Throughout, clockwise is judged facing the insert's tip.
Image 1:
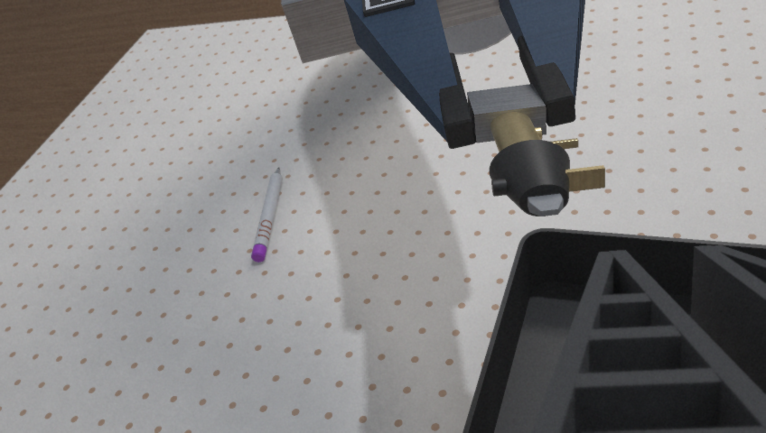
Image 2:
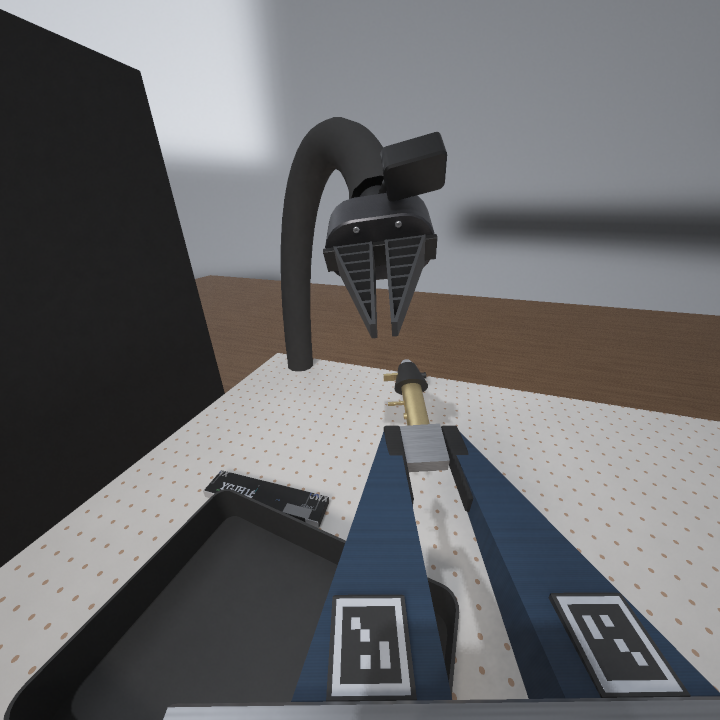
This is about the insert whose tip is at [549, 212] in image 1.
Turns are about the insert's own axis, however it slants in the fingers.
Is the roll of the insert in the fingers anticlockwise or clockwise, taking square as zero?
clockwise
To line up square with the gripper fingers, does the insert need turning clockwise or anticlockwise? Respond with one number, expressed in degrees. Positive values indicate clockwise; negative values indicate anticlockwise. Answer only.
-6
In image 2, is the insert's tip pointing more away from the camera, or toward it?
away
